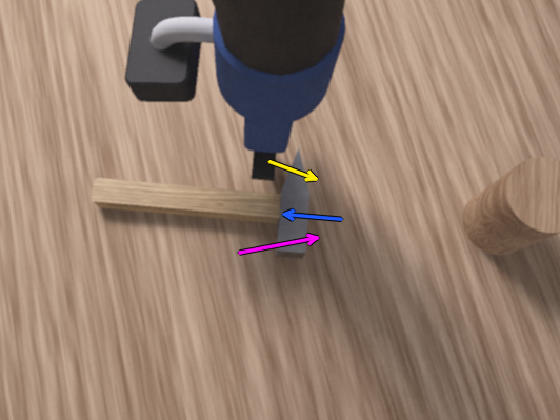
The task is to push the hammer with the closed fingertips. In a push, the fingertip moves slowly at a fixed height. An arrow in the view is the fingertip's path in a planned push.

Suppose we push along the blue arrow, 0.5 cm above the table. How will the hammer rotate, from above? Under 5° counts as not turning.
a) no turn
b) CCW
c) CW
a

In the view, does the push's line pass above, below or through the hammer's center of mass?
Through it

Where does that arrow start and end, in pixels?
From (340, 219) to (284, 214)
